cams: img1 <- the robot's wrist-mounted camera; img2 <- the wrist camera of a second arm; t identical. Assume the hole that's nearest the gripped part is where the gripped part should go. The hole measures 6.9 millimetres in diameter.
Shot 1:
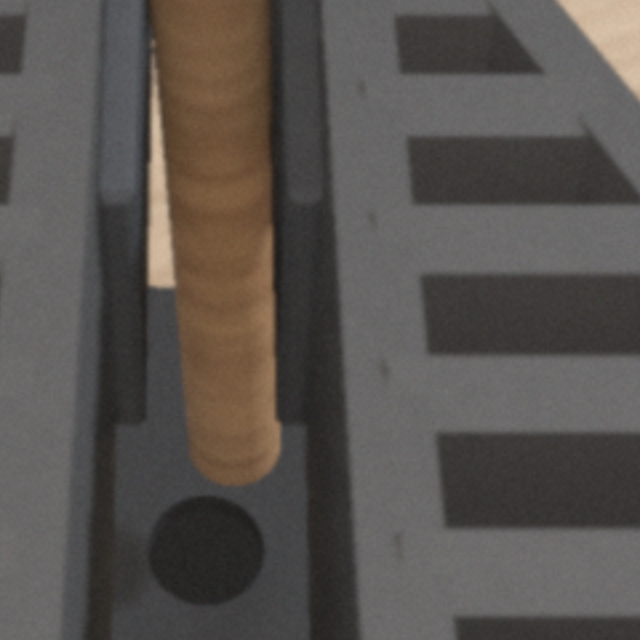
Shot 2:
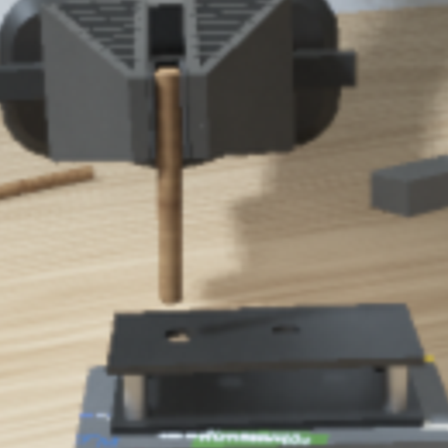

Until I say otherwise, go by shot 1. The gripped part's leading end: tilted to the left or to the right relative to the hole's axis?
Right
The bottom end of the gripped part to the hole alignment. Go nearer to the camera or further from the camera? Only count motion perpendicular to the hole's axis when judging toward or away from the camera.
Nearer
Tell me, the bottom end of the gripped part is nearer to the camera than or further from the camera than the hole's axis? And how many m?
Further, 0.0022 m
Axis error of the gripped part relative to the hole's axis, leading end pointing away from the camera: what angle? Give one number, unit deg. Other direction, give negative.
0
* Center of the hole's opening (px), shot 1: (205, 549)
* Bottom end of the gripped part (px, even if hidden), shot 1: (234, 449)
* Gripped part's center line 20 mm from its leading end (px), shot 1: (224, 256)
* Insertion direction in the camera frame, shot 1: [0.00, 0.64, 0.76]
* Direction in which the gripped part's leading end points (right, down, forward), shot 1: [0.03, 0.64, 0.77]
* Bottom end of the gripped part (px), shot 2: (171, 301)
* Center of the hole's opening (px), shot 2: (180, 333)
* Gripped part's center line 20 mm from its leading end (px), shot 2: (170, 208)
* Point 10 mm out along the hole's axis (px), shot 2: (178, 288)
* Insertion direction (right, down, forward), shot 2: [0.05, 0.88, 0.47]
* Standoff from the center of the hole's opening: 0.0080 m
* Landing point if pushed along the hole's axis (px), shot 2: (172, 337)
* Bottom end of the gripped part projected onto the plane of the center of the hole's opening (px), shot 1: (233, 514)
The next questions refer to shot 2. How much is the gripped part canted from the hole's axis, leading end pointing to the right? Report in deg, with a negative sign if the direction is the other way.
-2
